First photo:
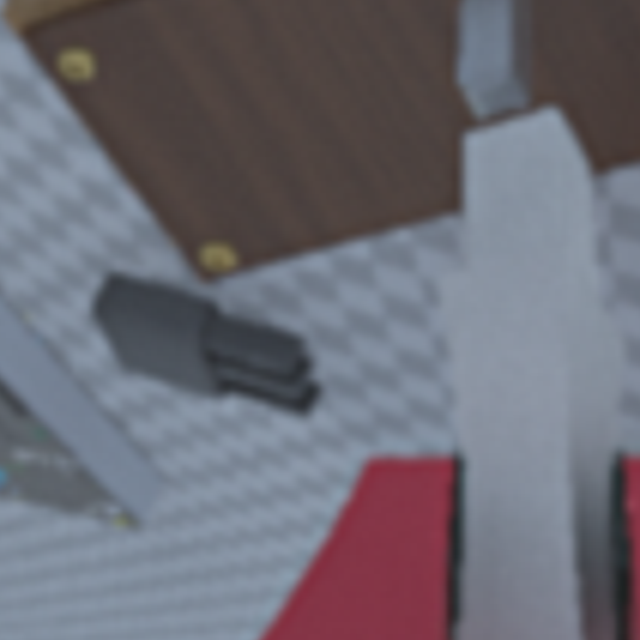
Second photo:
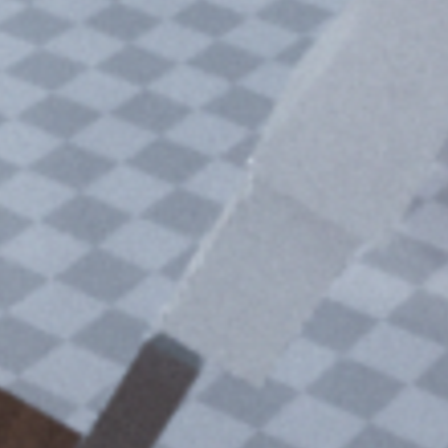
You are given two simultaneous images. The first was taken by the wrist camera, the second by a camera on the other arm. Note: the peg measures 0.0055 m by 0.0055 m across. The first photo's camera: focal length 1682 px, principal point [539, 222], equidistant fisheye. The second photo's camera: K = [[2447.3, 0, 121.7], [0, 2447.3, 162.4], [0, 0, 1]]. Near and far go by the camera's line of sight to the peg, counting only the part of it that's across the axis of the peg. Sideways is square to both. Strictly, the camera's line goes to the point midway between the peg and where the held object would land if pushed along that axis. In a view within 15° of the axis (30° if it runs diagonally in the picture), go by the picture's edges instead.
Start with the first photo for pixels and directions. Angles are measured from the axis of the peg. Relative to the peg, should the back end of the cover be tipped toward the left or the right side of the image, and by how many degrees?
Toward the left side, 2 degrees
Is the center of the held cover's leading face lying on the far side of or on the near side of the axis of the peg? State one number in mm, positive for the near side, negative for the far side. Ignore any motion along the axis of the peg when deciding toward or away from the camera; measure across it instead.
-2.5
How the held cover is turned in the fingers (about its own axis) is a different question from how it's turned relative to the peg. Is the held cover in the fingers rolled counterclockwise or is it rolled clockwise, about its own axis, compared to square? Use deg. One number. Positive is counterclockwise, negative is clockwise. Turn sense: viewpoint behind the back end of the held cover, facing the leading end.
+21
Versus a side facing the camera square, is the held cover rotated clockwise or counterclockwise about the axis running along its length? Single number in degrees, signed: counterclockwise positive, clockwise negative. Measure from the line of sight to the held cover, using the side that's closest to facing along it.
+20
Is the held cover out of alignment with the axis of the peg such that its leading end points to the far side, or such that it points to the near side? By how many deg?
near side, 1 degree
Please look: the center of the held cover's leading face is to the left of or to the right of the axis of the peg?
right
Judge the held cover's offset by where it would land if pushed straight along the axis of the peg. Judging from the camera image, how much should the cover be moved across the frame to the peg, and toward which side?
3.4 mm toward the left
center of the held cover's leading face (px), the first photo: [527, 152]
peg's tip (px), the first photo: [494, 100]
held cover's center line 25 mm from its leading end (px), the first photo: [535, 352]
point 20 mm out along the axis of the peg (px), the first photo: [490, 247]
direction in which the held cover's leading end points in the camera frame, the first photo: [-0.03, -0.73, 0.68]
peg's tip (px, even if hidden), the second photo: [187, 328]
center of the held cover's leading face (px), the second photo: [222, 326]
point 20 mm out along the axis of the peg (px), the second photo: [292, 159]
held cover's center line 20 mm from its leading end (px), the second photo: [335, 159]
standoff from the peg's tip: 4.7 mm
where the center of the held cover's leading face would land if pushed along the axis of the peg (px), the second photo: [198, 365]
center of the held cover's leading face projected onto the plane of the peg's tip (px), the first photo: [528, 120]
